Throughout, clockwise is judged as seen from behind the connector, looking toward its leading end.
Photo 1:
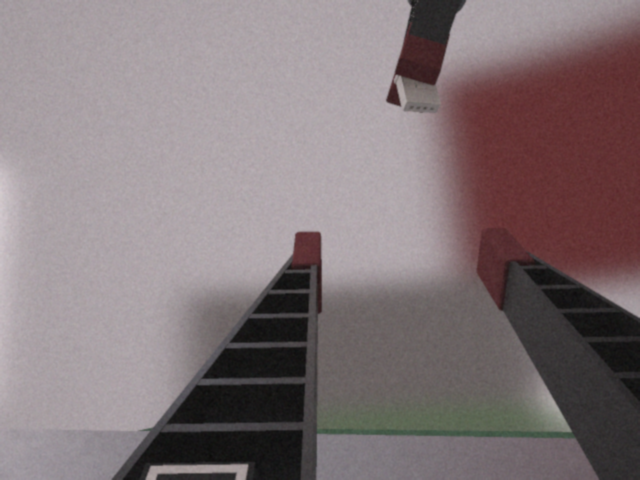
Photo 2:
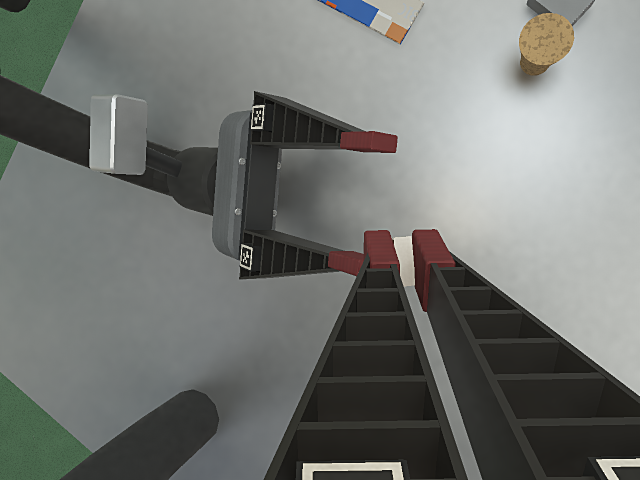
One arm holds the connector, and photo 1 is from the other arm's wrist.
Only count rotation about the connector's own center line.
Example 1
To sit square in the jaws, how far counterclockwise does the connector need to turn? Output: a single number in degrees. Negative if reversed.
-4
